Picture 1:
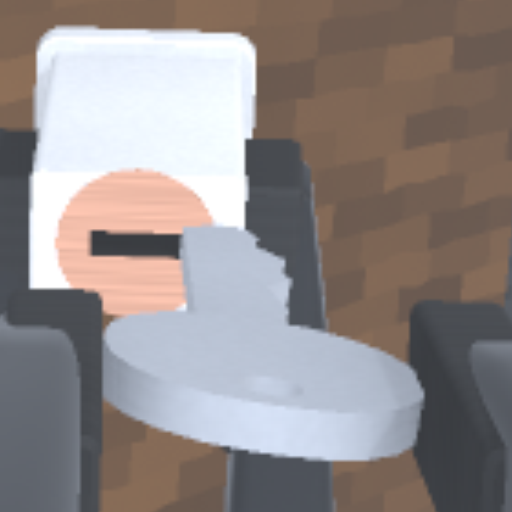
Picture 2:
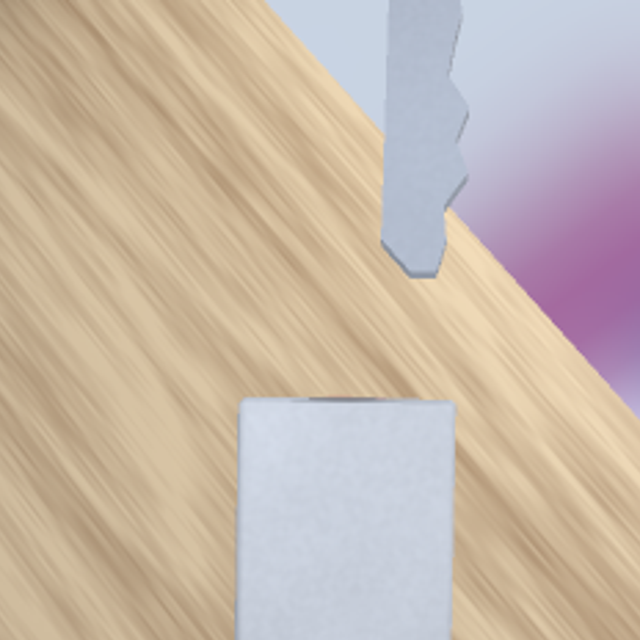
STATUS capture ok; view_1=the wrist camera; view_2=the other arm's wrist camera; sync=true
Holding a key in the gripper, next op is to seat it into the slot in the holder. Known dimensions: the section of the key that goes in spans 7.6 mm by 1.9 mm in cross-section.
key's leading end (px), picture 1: [228, 238]
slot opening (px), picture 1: [136, 244]
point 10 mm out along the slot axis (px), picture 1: [133, 293]
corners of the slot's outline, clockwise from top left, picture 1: [89, 230], [184, 234], [182, 259], [88, 255]
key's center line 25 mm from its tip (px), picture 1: [246, 318]
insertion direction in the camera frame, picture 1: [0.05, -0.41, 0.91]
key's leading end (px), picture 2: [423, 275]
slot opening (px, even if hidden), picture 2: [343, 405]
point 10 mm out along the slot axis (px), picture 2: [345, 287]
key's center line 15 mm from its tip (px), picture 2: [427, 114]
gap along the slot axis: 0.0122 m
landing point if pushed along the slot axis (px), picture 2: [420, 413]
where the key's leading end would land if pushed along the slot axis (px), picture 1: [226, 181]
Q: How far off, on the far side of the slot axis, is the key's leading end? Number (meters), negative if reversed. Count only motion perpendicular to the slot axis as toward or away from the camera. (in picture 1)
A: -0.0058
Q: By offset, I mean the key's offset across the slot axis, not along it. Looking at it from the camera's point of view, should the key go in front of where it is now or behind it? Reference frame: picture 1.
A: behind
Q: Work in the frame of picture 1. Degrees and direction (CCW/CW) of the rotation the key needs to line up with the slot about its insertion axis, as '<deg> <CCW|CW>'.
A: 7 CCW
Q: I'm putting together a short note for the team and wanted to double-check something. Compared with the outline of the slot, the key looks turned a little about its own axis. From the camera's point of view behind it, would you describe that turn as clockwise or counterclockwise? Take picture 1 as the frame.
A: Clockwise
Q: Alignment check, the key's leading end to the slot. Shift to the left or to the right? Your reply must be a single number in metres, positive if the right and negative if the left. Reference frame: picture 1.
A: -0.0074
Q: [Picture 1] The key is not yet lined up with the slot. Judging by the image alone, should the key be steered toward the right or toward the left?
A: Toward the left
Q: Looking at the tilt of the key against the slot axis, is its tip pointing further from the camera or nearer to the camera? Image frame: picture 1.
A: further
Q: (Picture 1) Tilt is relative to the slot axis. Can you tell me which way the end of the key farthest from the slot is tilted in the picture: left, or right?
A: Right
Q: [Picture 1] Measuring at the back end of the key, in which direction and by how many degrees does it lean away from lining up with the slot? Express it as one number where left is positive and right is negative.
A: -2°
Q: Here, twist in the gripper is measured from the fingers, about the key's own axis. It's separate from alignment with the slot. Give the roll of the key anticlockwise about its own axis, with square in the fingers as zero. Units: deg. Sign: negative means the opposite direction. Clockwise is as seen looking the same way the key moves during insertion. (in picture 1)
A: -7
